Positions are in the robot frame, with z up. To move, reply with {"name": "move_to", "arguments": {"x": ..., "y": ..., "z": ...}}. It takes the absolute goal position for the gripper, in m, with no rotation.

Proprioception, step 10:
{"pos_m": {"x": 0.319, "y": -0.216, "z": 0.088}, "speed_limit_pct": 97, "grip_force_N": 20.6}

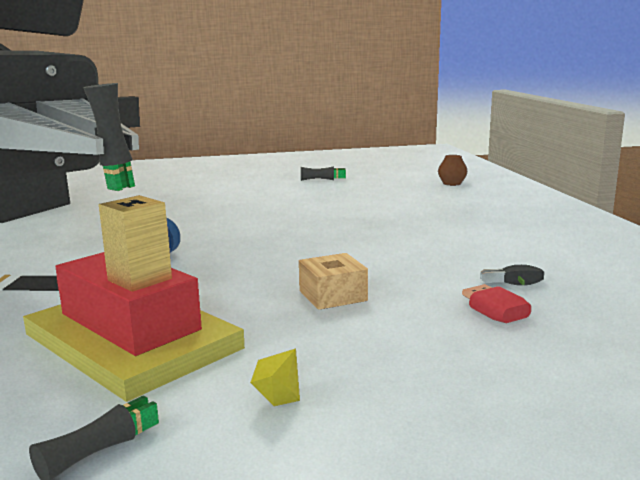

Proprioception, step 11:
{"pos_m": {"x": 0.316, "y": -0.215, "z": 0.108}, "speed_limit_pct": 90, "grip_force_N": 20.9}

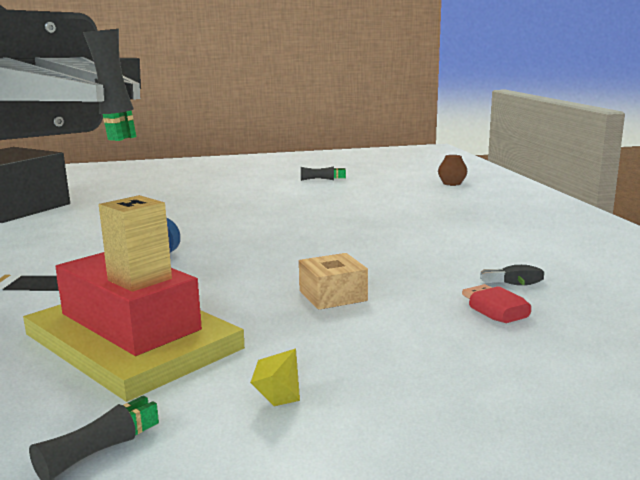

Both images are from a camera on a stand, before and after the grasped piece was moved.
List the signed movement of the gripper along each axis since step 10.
{"x": -0.003, "y": 0.001, "z": 0.020}
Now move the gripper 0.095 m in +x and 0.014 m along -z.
{"name": "move_to", "arguments": {"x": 0.411, "y": -0.215, "z": 0.094}}
